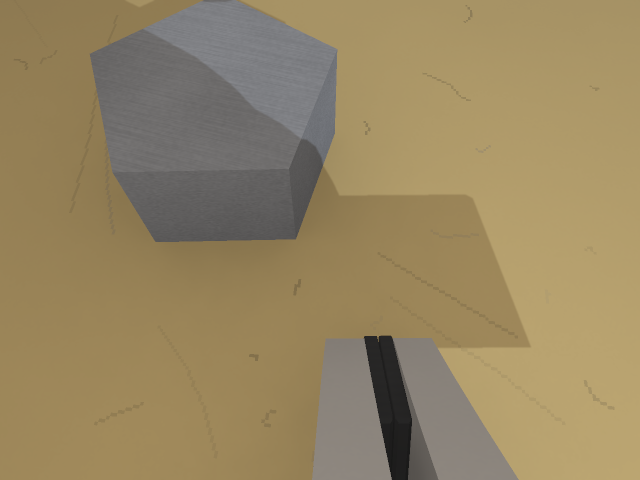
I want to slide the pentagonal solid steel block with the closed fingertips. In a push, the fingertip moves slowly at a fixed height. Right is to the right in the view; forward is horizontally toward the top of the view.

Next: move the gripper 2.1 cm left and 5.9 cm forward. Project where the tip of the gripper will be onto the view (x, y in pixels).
(276, 116)

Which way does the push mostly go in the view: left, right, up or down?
up

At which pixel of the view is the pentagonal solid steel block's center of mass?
(222, 125)

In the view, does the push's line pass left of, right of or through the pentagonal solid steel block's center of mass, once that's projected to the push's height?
Right of it

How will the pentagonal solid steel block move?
It slides, and turns counterclockwise by about 30° (seen from above).
